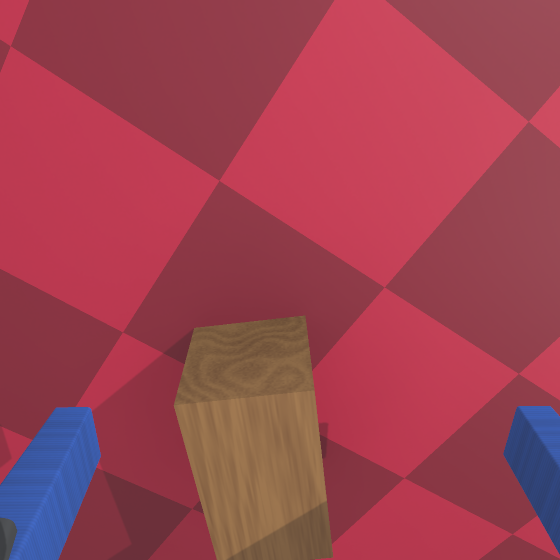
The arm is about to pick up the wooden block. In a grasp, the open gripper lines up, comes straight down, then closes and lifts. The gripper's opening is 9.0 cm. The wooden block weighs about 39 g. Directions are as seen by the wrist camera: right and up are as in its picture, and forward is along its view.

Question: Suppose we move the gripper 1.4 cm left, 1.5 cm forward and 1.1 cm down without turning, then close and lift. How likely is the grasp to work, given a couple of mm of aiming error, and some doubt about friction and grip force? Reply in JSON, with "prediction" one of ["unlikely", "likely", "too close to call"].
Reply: {"prediction": "too close to call"}

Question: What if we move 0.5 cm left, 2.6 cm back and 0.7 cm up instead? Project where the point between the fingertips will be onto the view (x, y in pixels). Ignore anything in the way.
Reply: (281, 438)

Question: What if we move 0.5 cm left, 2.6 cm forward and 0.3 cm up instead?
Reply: (280, 391)

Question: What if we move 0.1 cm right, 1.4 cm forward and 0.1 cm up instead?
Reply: (306, 409)

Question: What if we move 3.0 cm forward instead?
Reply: (299, 398)
